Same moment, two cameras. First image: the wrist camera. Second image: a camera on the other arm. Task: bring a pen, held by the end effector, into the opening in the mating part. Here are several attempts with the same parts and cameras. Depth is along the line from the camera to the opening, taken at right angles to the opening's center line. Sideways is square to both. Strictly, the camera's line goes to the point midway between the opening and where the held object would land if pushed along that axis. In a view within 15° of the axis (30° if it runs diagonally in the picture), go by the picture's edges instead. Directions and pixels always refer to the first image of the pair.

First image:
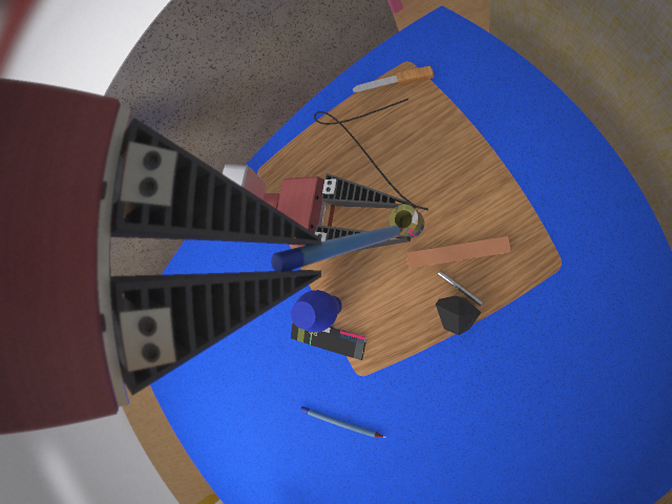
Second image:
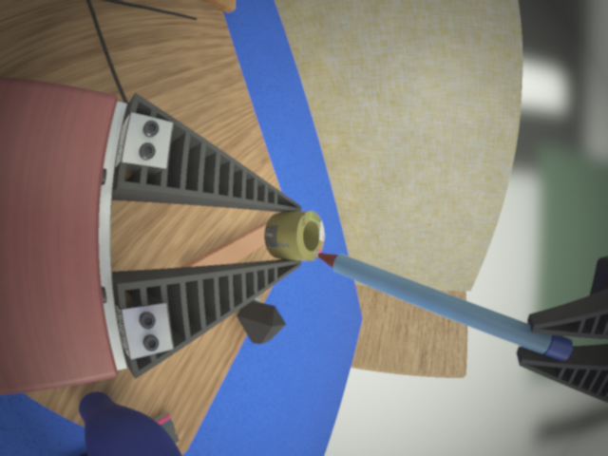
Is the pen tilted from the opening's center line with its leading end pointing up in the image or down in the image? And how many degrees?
16 deg up
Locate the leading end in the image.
x=403, y=229
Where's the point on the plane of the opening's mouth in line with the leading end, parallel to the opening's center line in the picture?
x=403, y=229

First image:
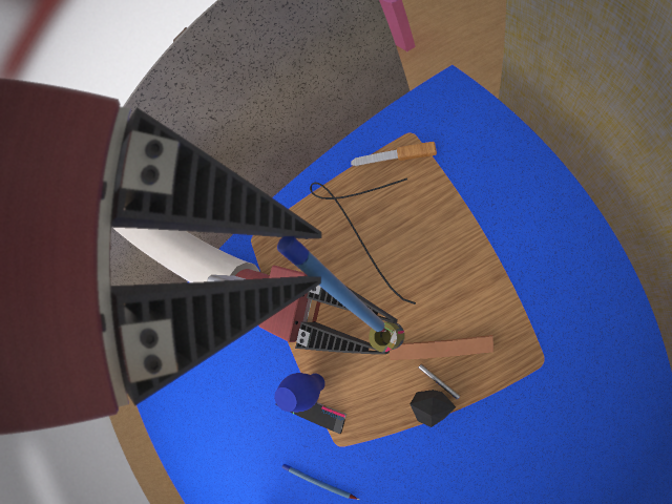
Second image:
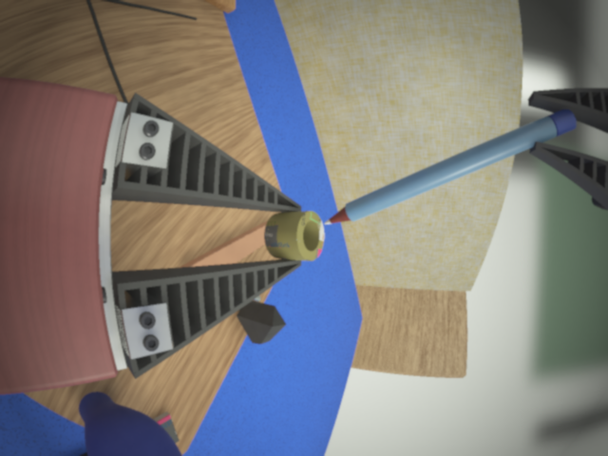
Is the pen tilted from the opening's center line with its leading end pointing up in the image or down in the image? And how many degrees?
19 deg down
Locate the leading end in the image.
x=385, y=331
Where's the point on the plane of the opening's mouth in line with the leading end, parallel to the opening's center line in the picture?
x=387, y=331
